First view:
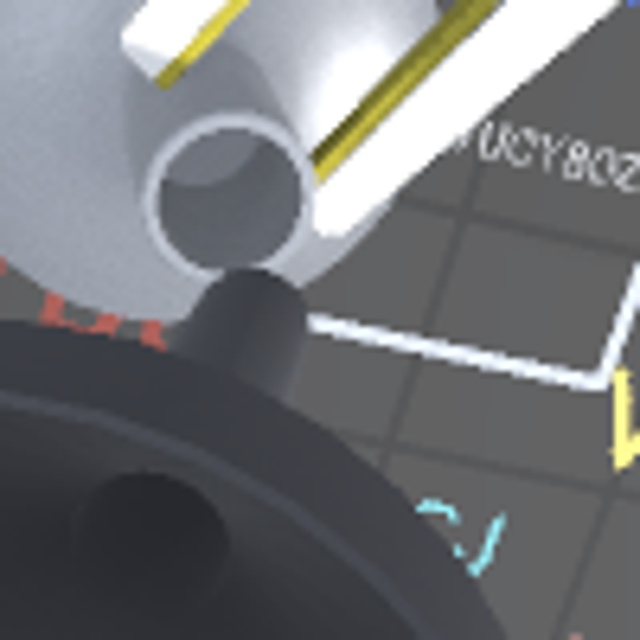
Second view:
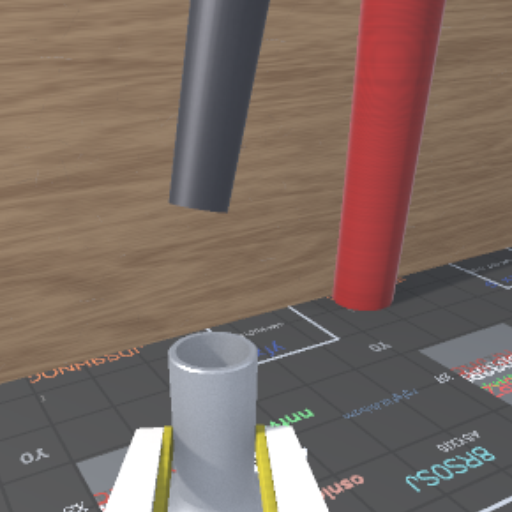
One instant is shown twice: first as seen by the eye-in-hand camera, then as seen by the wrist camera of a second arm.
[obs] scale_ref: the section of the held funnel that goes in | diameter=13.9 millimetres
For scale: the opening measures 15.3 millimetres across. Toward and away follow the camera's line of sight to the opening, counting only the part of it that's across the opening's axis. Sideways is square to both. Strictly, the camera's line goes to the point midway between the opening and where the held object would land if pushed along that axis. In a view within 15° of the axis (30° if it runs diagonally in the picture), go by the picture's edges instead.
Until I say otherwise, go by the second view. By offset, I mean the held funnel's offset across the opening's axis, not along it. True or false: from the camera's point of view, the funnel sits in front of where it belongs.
False

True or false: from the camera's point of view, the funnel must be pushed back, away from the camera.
False

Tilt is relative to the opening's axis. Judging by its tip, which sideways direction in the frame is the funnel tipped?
Left

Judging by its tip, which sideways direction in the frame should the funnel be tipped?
Right

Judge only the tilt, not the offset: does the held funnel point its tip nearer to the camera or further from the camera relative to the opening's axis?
nearer

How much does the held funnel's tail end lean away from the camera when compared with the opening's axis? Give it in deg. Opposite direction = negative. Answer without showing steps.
11.2

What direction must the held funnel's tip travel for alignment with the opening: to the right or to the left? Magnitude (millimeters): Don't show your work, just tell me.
right, 2 mm

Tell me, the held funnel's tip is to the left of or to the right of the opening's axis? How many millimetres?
left, 2 mm
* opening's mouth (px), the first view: (229, 201)
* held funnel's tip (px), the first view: (252, 325)
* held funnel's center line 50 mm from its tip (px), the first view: (147, 550)
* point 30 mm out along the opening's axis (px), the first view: (263, 290)
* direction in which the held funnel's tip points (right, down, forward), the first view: [0.25, -0.48, 0.84]
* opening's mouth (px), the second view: (212, 350)
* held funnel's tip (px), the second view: (198, 207)
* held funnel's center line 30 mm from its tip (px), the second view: (227, 17)
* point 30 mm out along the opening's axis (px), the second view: (210, 198)
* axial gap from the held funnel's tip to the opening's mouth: 28 mm
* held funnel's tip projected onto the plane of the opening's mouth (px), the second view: (201, 342)
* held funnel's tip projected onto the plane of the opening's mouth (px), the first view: (222, 240)
